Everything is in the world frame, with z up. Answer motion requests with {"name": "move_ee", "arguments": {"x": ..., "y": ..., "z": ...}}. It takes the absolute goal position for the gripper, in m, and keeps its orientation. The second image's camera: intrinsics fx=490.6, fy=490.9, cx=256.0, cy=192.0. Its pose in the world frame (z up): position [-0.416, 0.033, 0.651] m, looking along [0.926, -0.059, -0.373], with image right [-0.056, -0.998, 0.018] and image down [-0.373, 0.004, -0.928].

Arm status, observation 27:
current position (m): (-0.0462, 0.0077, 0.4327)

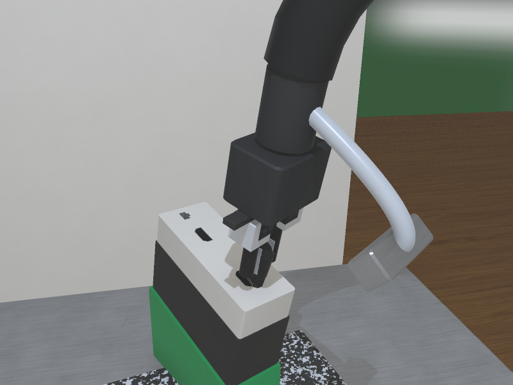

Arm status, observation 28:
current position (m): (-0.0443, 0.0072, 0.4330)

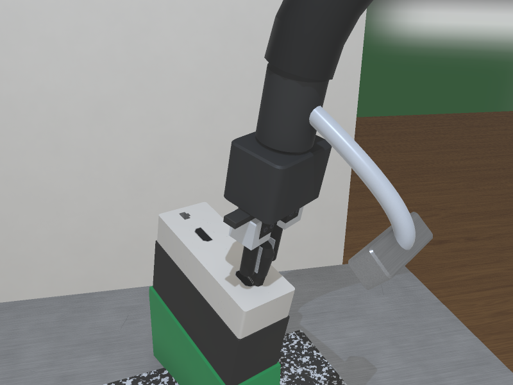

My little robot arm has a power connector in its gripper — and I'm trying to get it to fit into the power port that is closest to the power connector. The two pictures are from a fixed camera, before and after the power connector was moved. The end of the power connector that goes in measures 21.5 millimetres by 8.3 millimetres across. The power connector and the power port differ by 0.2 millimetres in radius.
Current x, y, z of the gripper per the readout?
(-0.0443, 0.0072, 0.4330)
